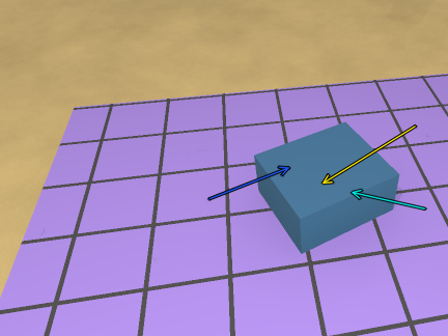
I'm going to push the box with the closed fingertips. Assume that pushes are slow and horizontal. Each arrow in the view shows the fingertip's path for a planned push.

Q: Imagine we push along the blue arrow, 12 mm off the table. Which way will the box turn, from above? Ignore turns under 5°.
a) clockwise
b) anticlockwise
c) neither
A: a

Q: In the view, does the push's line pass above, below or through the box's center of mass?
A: Above it

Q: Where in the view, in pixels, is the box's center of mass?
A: (325, 183)

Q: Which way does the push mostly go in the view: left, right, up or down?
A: right
